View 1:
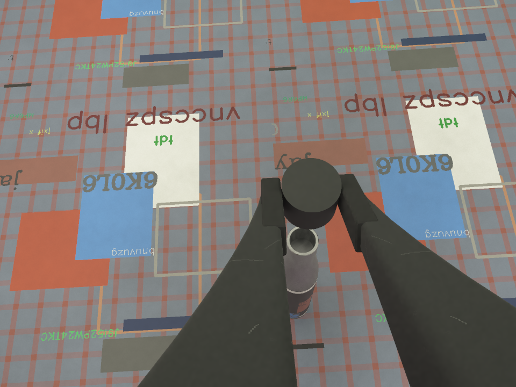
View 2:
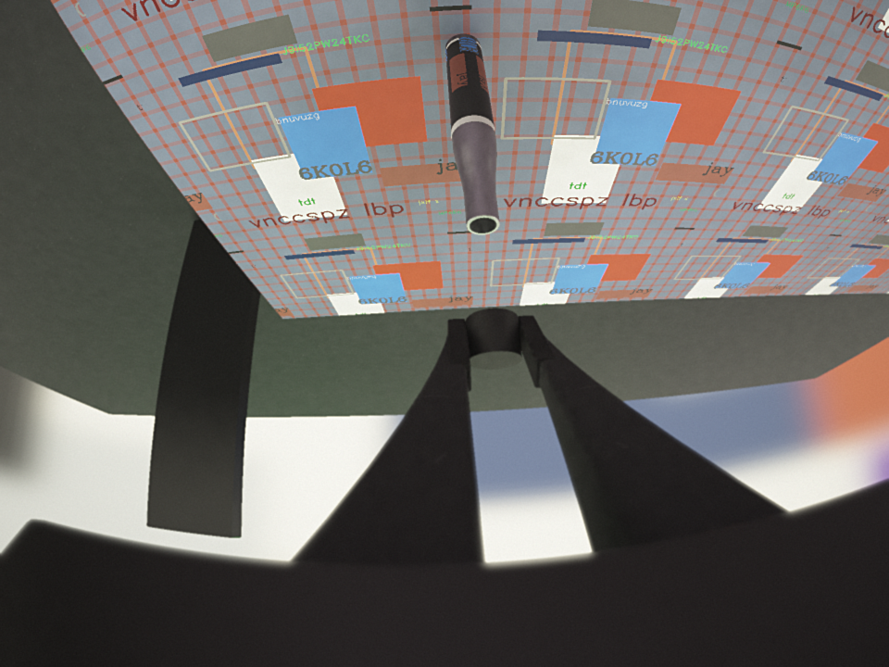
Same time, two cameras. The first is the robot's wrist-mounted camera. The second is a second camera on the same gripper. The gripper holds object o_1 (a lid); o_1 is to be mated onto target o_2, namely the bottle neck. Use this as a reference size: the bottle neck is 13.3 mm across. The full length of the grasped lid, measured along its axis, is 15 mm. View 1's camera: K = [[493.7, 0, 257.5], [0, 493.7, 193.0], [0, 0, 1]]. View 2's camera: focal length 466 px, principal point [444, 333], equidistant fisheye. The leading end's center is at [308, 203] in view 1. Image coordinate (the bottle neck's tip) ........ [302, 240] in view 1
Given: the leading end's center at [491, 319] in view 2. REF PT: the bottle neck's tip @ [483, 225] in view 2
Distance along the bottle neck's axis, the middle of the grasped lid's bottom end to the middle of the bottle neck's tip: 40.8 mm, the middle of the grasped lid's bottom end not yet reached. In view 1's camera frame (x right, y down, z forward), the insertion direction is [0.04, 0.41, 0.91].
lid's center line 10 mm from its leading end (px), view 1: [310, 191]
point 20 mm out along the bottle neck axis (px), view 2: [487, 269]
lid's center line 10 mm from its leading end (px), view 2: [493, 345]
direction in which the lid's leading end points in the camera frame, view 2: [-0.04, -0.92, 0.38]
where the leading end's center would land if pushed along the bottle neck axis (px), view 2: [483, 224]
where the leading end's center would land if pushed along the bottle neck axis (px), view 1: [302, 242]
